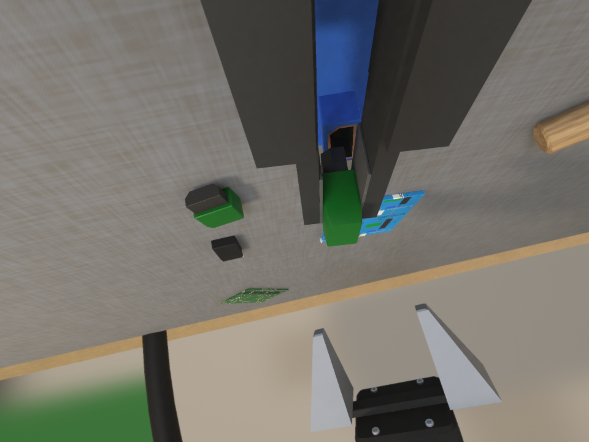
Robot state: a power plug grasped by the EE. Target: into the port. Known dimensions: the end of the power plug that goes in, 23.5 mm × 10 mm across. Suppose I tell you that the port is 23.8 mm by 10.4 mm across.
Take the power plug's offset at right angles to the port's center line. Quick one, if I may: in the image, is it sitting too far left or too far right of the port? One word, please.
left
